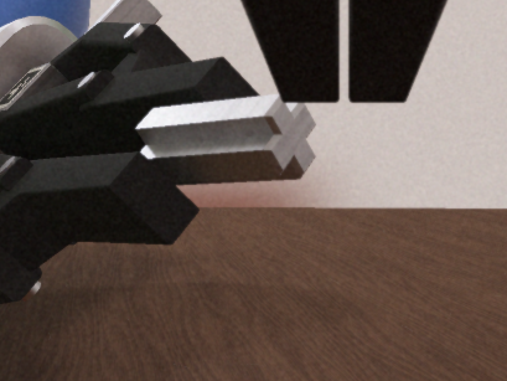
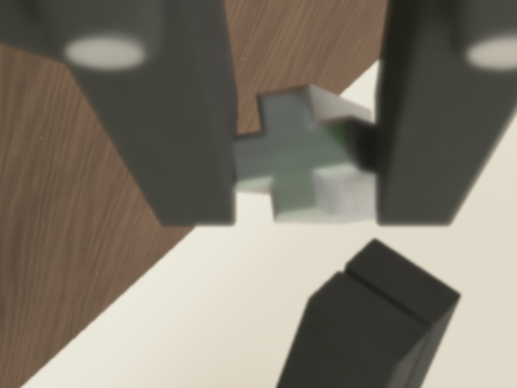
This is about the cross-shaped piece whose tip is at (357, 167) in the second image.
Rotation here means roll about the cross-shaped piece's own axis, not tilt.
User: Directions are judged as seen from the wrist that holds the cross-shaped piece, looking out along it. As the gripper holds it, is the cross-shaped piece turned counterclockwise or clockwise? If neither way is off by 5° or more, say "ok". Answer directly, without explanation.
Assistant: Counterclockwise
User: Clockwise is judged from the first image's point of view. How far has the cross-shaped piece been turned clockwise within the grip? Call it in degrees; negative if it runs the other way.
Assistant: +8
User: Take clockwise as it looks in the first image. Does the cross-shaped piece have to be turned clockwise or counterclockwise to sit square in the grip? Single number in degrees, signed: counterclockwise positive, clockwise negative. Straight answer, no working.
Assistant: +8
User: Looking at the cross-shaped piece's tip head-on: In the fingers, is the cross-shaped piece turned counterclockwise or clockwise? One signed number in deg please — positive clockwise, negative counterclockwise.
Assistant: +8
